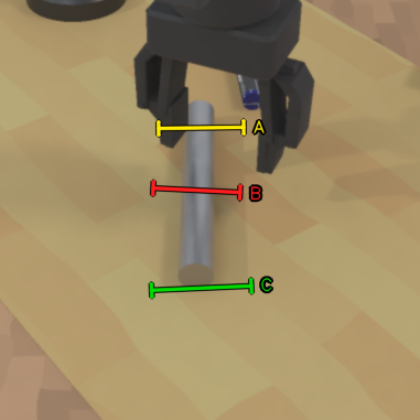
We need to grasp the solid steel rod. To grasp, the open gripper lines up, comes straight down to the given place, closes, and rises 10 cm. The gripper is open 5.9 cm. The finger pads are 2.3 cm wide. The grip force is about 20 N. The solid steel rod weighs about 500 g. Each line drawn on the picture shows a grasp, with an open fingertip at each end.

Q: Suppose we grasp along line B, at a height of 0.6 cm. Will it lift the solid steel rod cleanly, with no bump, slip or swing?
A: Yes
